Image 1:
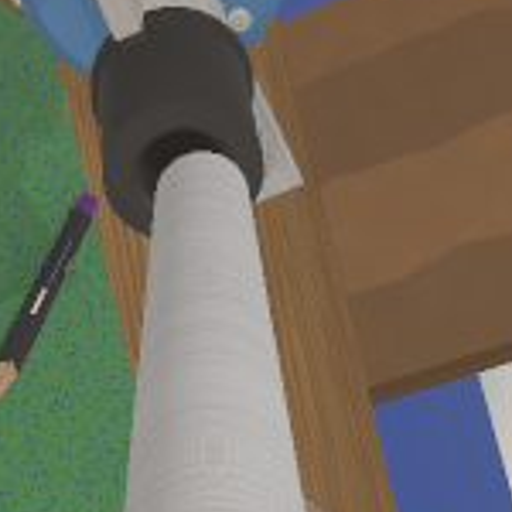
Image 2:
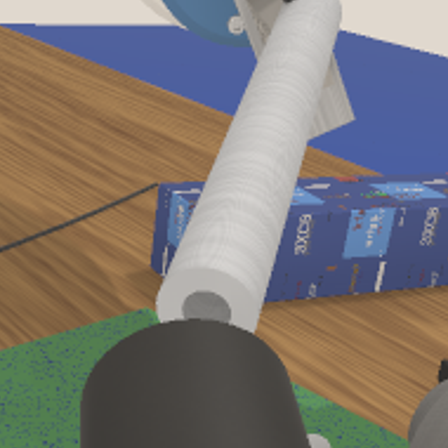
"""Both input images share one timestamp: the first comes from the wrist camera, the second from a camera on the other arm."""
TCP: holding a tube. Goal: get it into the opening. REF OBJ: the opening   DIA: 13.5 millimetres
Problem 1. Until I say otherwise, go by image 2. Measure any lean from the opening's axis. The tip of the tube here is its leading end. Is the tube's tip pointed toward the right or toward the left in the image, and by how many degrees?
Toward the left, 18°

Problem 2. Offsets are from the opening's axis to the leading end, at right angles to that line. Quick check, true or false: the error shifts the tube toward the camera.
True

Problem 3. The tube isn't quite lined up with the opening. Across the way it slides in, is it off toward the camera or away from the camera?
toward

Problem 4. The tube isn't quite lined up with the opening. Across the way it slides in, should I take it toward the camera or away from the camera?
away

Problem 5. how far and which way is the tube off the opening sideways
4.5 mm right

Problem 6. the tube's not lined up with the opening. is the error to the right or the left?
to the right

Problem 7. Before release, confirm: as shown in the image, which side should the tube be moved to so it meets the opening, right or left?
Left
